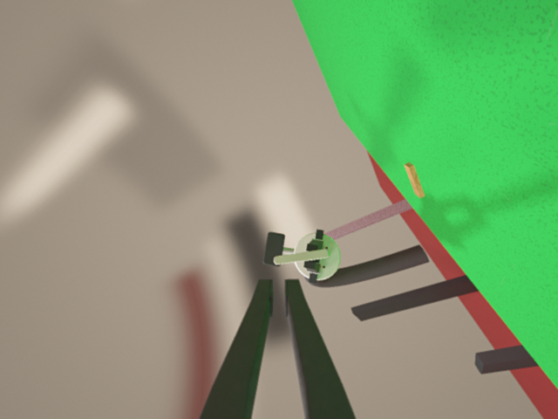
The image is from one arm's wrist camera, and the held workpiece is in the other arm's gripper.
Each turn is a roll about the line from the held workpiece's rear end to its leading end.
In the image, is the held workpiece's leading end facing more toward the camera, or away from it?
toward

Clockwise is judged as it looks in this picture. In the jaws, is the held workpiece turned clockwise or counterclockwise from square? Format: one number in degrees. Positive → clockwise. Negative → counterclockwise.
-18
